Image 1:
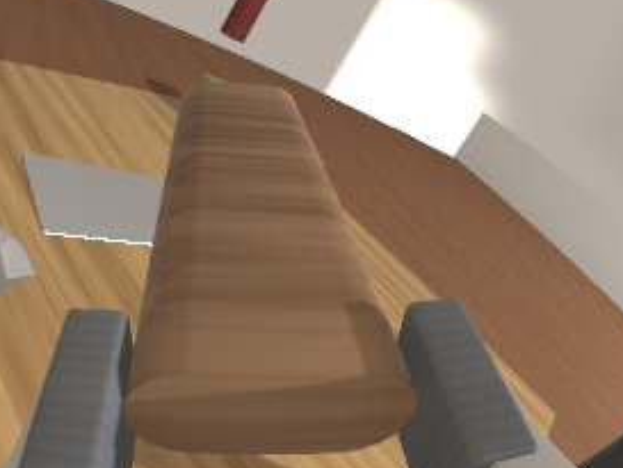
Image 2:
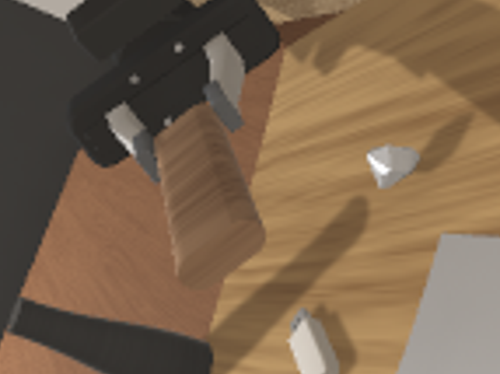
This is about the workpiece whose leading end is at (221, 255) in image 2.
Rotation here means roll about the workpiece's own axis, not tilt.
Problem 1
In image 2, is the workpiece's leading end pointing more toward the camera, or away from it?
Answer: Toward
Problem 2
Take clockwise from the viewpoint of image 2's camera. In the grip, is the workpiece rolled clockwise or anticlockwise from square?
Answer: Anticlockwise
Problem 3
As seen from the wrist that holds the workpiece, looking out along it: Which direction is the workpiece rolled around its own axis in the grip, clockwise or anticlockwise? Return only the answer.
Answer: Clockwise
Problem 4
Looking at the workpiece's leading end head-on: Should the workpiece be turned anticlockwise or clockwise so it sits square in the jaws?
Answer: Clockwise
